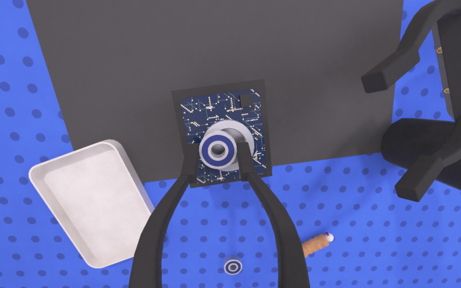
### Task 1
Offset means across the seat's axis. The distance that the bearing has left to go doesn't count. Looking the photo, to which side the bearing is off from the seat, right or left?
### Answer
Left
